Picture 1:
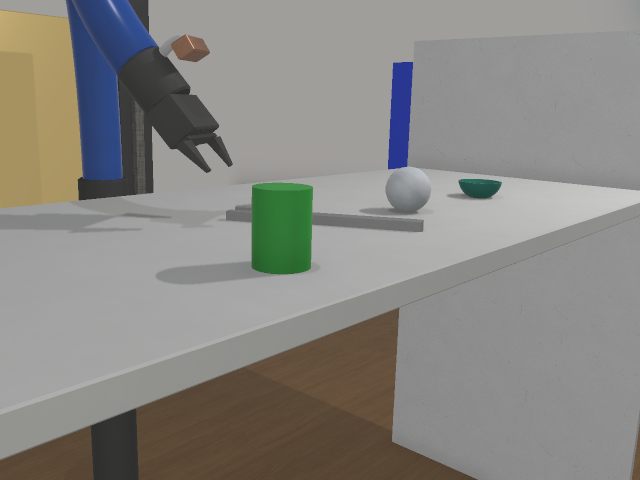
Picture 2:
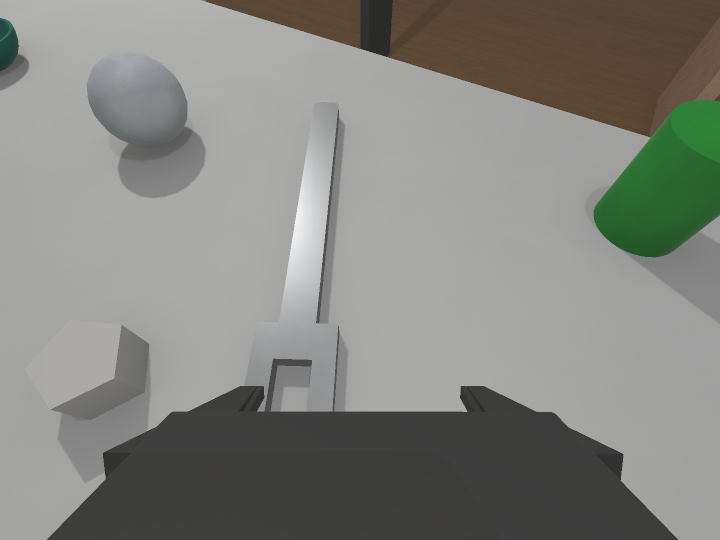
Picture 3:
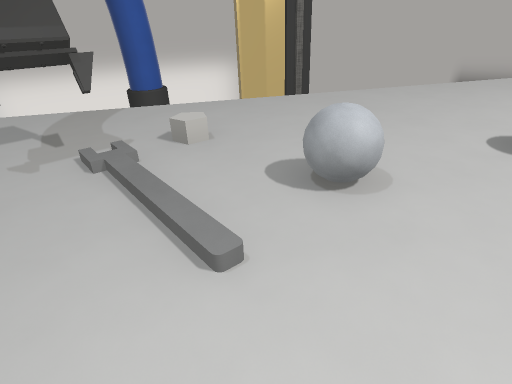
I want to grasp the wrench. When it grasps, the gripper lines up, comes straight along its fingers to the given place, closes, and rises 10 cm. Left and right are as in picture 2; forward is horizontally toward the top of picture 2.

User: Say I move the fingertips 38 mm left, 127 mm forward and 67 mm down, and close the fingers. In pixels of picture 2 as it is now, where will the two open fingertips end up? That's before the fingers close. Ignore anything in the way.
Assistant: [257, 236] and [362, 236]

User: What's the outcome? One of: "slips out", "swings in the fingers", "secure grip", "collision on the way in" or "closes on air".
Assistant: secure grip

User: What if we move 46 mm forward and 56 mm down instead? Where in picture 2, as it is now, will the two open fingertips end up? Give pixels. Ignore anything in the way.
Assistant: [296, 333] and [427, 333]

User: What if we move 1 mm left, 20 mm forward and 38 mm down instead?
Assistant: [284, 368] and [434, 368]

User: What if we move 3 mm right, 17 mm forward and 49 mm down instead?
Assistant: [295, 381] and [440, 381]

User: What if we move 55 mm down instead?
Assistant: [288, 415] and [436, 416]

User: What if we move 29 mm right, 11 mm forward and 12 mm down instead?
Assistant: [339, 372] and [516, 372]

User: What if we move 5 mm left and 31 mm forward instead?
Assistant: [263, 320] and [439, 320]

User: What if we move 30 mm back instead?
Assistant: [252, 477] and [472, 477]
